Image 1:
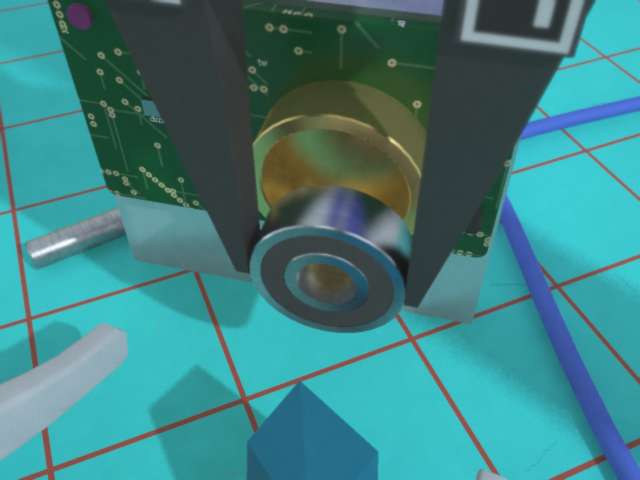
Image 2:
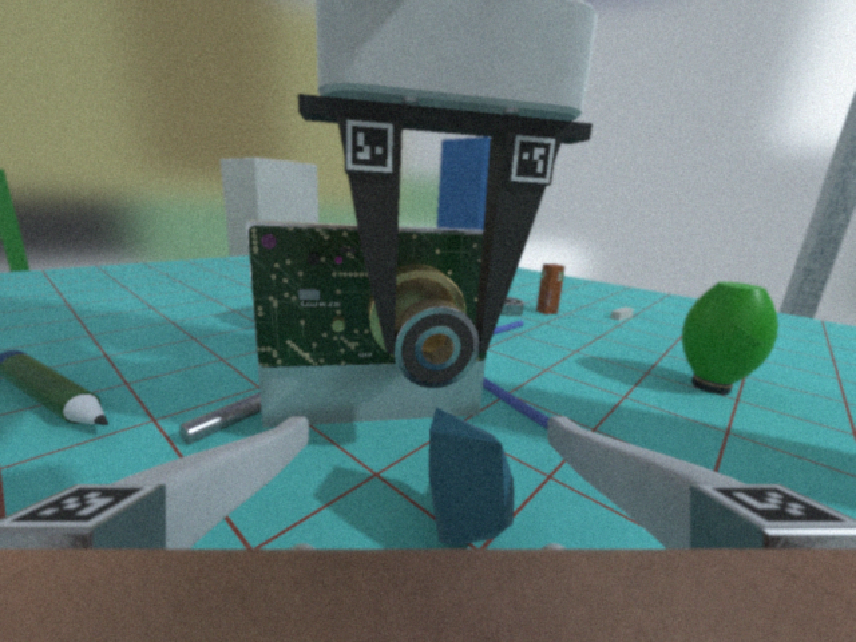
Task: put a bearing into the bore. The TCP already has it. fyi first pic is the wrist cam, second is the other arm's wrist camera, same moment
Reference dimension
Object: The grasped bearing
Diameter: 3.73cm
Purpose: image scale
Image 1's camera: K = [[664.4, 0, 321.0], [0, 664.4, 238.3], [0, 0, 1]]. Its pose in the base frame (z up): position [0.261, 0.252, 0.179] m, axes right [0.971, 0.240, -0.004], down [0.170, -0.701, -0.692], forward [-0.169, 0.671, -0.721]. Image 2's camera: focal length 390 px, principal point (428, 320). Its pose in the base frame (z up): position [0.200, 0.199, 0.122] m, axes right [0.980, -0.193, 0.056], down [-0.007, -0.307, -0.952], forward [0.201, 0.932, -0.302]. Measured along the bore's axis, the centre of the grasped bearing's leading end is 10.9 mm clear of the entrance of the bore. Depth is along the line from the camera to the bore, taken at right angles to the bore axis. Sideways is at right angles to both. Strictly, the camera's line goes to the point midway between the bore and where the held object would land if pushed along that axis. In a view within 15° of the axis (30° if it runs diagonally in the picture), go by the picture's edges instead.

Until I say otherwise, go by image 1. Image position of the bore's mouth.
(333, 192)
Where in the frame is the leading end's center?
(337, 242)
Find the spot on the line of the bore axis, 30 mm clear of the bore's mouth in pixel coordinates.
(302, 281)
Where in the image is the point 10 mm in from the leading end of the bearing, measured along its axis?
(329, 273)
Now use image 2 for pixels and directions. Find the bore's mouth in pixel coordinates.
(419, 318)
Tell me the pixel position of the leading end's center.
(431, 338)
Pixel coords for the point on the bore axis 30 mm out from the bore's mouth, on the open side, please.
(432, 340)
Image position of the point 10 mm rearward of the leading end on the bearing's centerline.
(436, 346)
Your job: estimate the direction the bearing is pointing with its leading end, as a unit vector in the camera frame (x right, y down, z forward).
[-0.21, -0.30, 0.93]
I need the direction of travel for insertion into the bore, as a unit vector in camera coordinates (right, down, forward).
[-0.19, -0.31, 0.93]
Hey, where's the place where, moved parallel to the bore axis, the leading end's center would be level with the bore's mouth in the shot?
(426, 330)
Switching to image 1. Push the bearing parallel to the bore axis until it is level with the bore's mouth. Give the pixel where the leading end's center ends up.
(347, 212)
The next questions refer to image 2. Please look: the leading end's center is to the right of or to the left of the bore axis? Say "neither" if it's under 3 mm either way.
neither
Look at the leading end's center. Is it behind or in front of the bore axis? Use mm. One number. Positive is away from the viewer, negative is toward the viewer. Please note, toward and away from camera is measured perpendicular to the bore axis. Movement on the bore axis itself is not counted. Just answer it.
7.2
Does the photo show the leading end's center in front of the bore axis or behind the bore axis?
Behind
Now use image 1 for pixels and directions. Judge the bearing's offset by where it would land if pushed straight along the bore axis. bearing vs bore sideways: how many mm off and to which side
5.0 mm, right
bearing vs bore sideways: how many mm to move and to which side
5.0 mm, left
